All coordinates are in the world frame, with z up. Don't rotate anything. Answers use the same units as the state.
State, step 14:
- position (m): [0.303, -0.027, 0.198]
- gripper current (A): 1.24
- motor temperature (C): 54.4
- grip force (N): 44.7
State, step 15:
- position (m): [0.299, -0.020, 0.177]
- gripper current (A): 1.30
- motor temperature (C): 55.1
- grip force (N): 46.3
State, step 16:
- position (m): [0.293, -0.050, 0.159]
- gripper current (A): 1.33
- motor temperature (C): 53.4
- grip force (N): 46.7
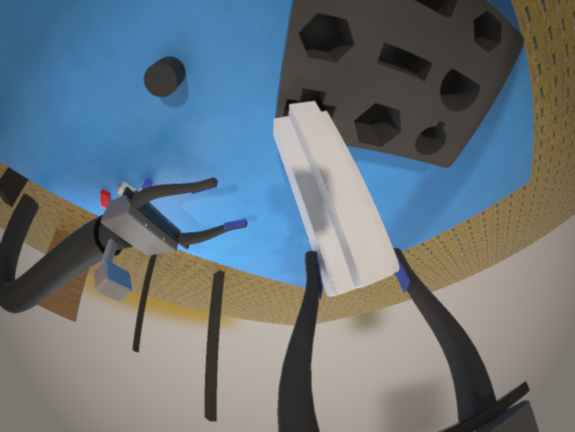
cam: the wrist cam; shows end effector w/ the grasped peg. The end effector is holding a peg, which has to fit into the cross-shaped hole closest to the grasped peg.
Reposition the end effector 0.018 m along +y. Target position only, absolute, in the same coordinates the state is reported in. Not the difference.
[0.293, -0.032, 0.159]
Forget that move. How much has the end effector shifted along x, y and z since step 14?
[-0.010, -0.023, -0.039]
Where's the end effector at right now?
[0.293, -0.050, 0.159]
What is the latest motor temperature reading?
53.4 C
